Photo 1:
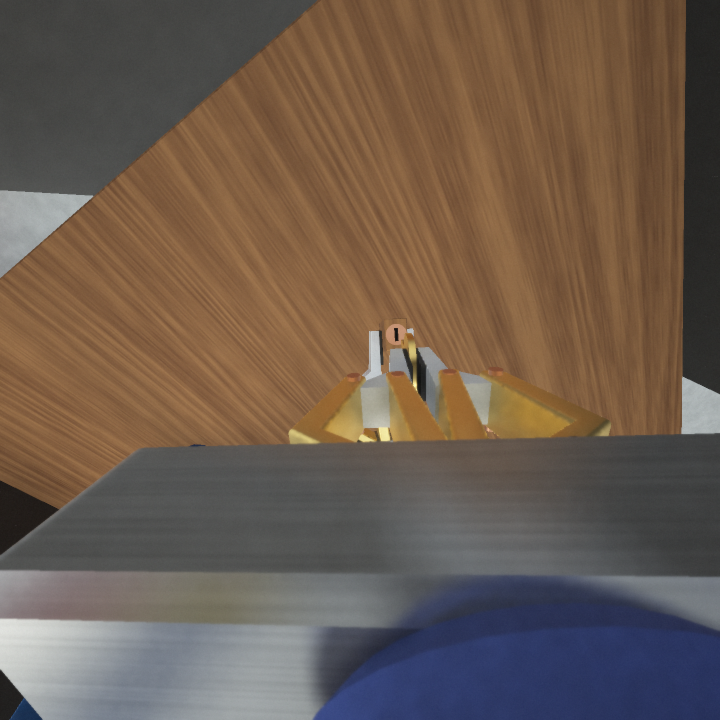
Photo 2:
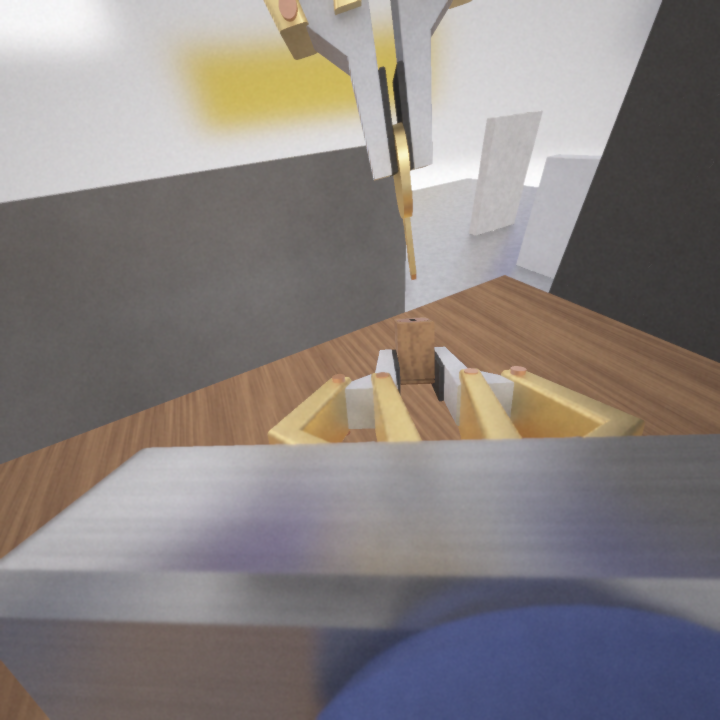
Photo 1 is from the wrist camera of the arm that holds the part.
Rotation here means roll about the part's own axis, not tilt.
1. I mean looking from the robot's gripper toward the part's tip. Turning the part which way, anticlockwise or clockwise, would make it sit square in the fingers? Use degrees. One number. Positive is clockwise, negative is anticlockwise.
0.0

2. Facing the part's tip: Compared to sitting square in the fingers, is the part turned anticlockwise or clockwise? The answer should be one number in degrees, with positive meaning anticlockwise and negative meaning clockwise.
0.0
